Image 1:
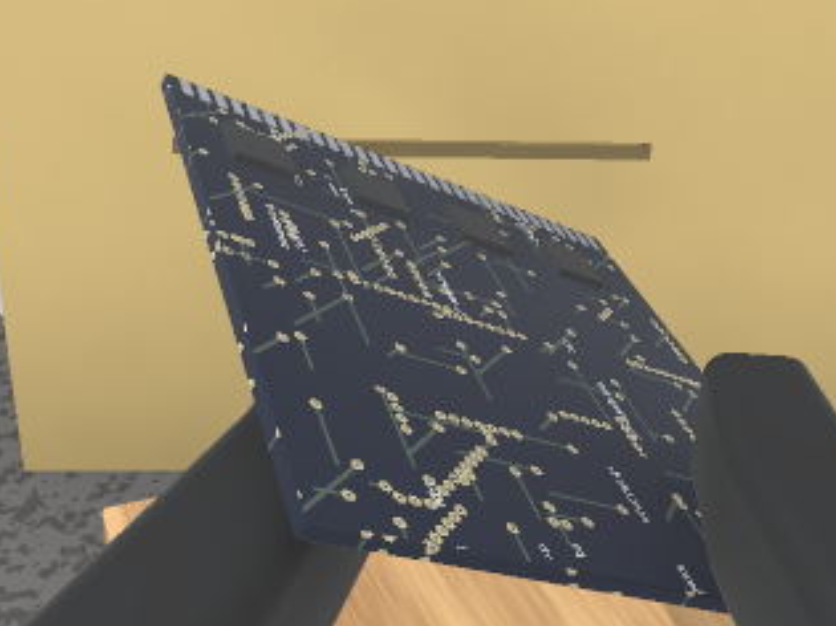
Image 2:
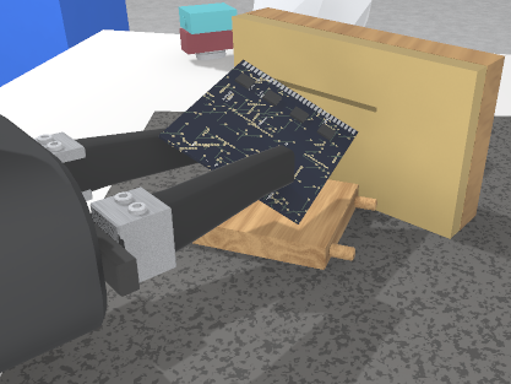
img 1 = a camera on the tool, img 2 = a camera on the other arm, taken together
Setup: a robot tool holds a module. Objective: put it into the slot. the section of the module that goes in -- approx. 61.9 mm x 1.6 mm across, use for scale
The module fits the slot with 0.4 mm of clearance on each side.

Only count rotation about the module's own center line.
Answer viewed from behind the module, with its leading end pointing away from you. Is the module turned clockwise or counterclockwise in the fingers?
clockwise
